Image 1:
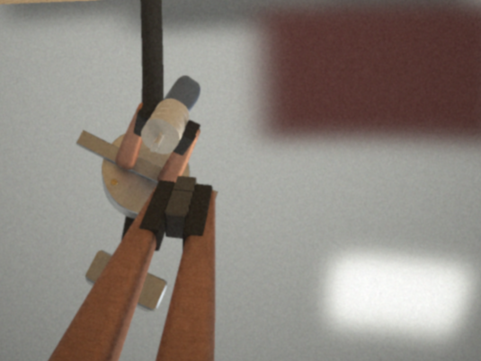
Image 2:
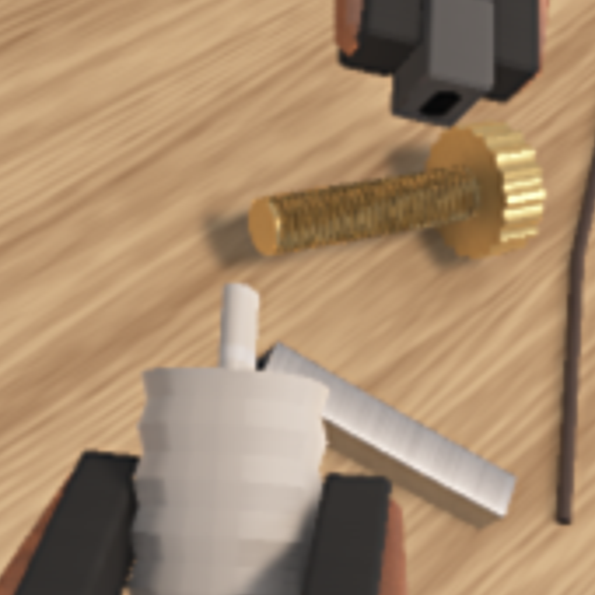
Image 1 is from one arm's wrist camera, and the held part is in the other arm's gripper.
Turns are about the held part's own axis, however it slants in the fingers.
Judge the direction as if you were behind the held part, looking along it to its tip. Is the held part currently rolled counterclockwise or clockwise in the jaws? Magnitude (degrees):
counterclockwise, 9°
